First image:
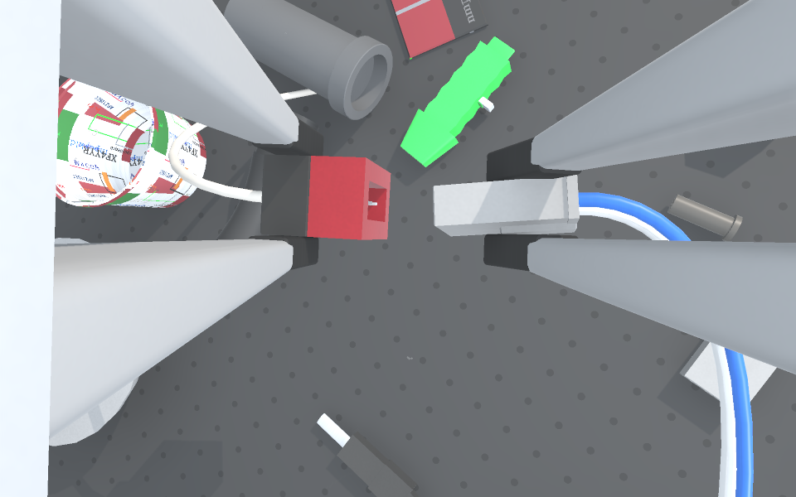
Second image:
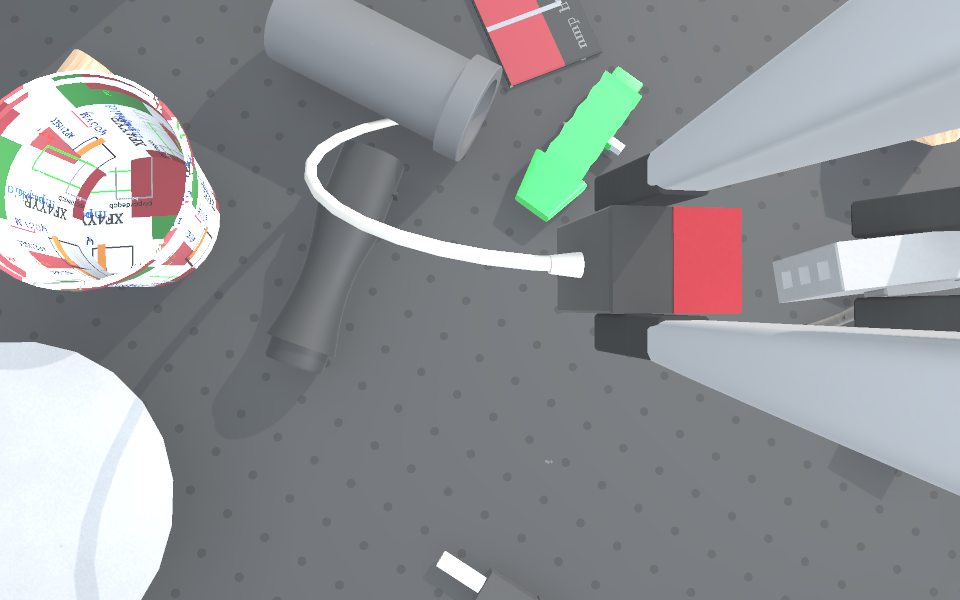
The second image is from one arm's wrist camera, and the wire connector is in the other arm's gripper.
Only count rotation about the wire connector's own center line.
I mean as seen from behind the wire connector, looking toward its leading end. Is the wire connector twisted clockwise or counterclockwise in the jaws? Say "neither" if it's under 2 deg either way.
clockwise
